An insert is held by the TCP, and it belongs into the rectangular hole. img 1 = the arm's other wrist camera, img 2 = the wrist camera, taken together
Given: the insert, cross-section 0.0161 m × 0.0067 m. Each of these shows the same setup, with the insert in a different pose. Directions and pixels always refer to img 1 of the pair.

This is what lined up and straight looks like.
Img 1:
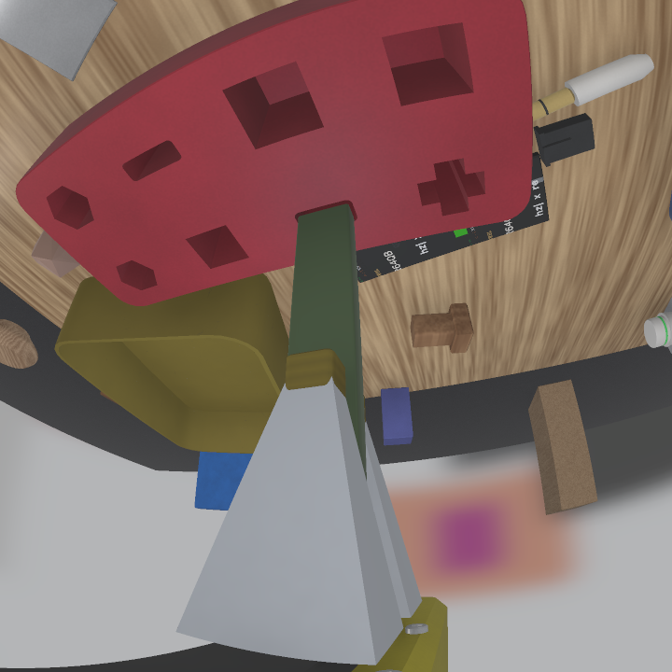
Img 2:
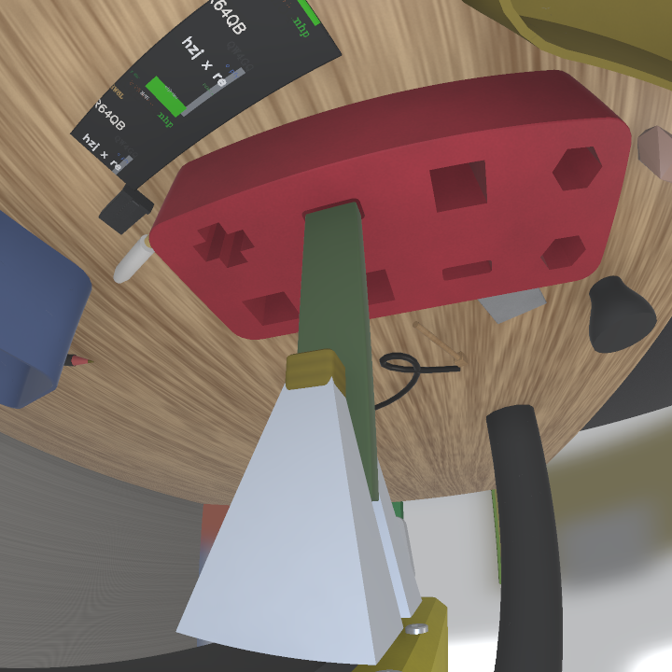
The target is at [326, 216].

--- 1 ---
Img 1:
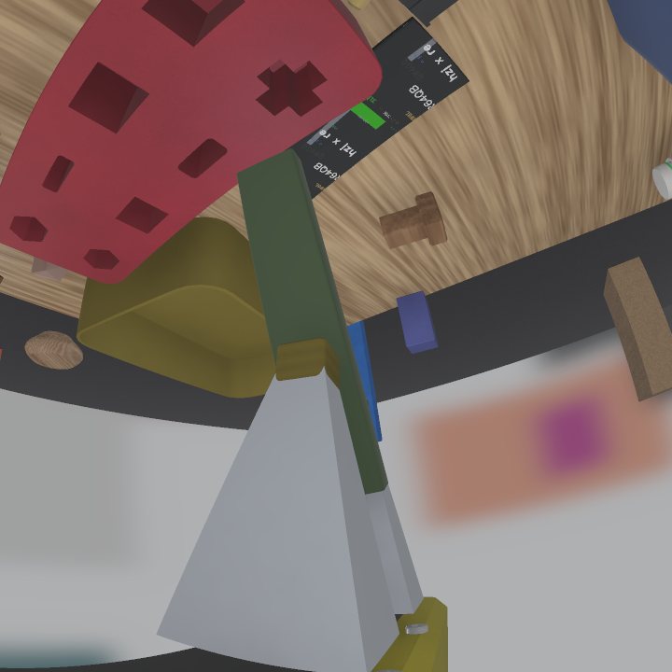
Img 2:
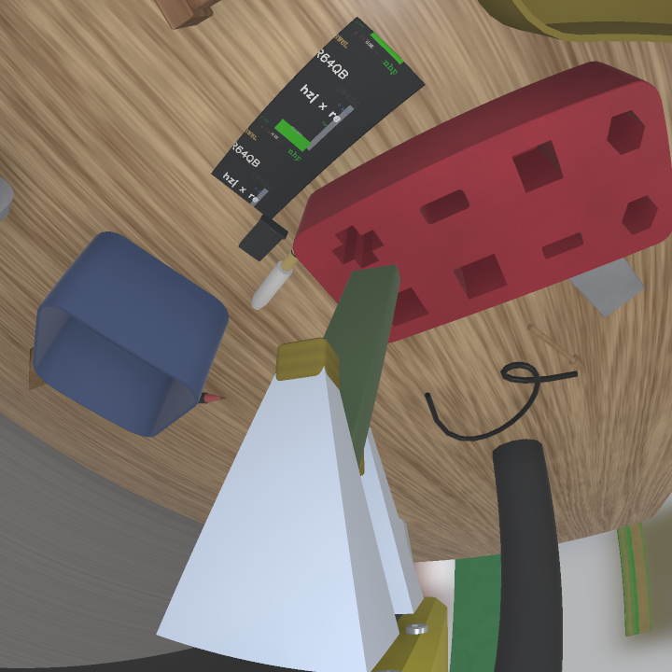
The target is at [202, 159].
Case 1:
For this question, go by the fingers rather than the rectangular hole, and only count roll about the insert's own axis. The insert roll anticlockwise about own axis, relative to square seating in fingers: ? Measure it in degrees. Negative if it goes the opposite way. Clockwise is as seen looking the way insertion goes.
3

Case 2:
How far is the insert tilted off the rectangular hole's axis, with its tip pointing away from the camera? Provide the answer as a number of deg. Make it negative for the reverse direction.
-9

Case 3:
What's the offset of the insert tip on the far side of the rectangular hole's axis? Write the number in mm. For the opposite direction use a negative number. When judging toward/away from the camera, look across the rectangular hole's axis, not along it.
-20.8

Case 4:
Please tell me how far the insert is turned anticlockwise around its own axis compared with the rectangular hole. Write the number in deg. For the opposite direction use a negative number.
-15

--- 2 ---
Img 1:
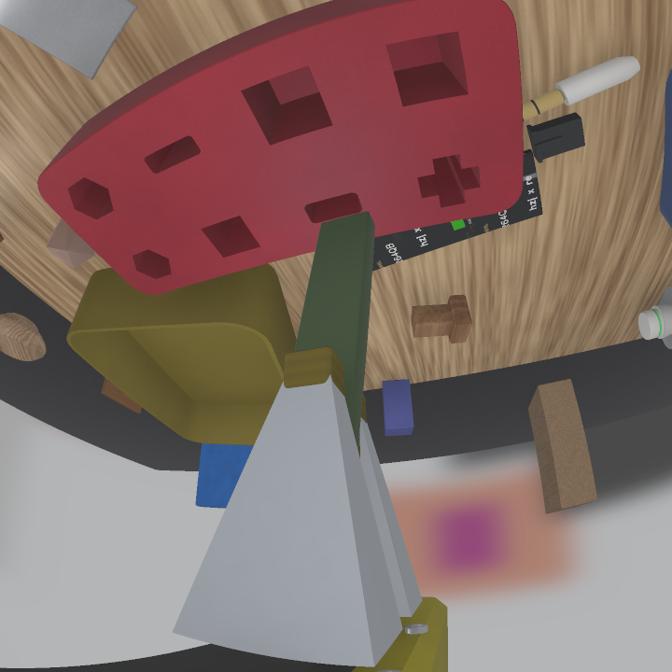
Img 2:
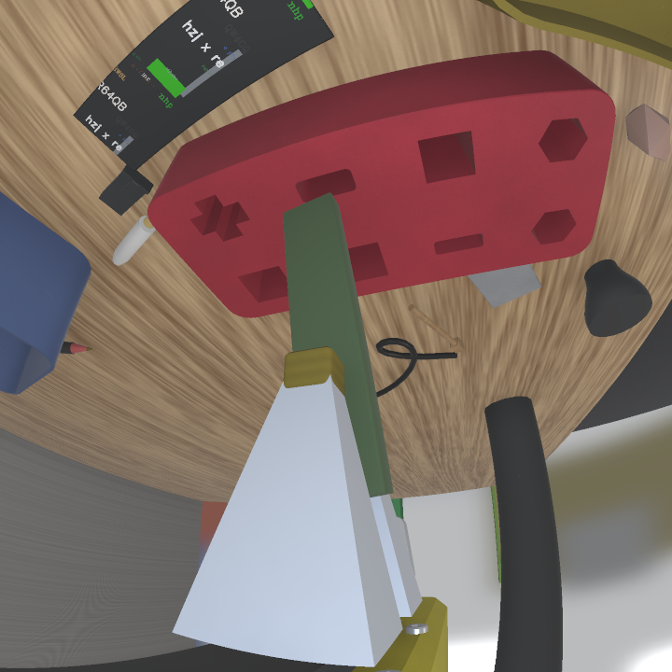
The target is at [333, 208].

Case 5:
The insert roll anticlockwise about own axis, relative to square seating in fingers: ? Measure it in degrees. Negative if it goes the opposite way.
6

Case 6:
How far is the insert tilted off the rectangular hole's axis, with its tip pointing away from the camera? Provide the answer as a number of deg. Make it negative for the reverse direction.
2

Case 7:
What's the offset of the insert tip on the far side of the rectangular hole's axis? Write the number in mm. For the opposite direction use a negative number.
-1.4

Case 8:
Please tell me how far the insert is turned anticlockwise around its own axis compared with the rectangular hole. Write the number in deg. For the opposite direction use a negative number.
6

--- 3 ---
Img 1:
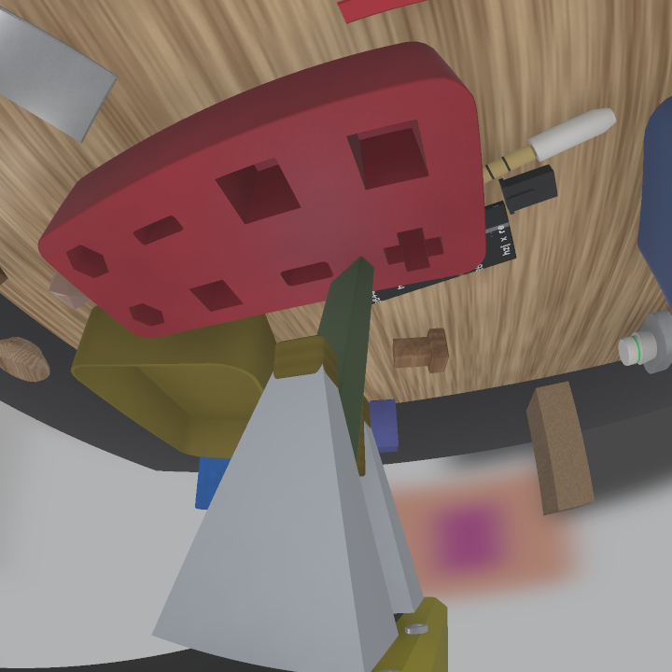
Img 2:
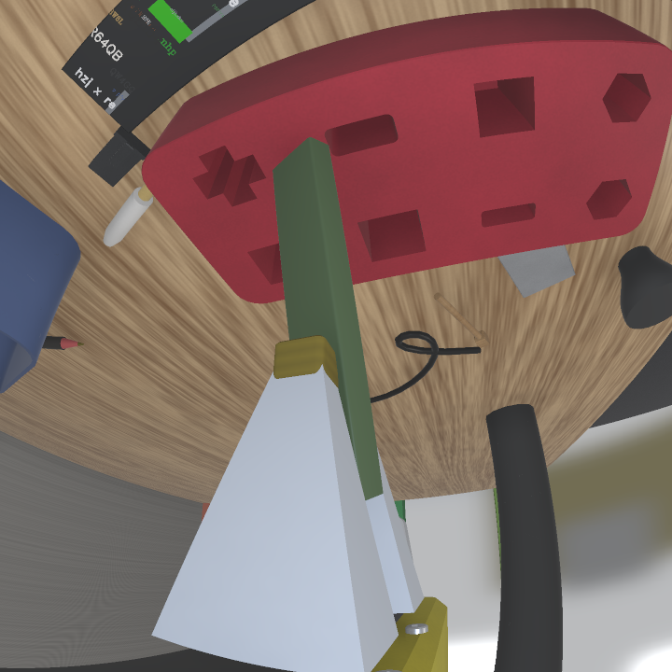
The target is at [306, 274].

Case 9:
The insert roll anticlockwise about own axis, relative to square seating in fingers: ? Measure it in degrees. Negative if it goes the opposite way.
31

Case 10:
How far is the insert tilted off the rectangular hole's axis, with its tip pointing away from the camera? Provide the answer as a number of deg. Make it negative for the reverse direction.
20

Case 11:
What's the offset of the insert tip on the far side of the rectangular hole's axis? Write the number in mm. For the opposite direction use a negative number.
-4.4

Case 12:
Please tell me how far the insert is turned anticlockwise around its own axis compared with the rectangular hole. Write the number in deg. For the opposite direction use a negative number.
31
